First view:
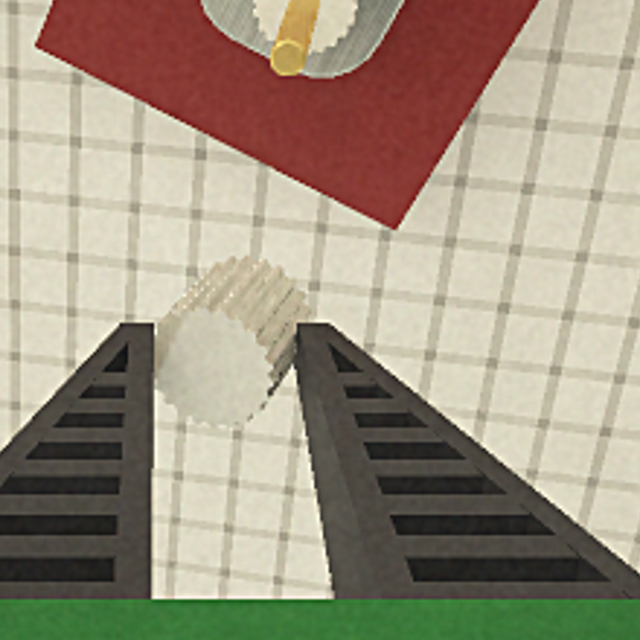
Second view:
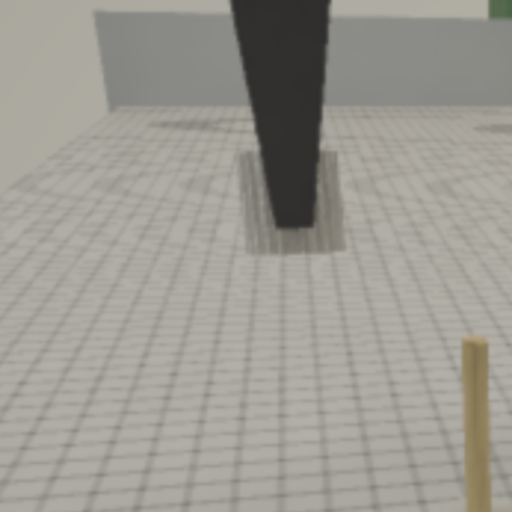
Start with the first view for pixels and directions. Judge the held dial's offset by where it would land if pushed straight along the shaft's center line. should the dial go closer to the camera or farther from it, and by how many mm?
closer to the camera, 31.5 mm

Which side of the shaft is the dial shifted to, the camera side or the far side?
The far side, 31.5 mm.

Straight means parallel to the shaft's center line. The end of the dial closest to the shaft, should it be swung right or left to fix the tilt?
It should be swung left.

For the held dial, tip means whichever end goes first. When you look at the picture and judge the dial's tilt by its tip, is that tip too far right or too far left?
The tip is too far right.

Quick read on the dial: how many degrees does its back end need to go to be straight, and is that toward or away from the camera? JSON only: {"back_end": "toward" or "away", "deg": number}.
{"back_end": "toward", "deg": 3}
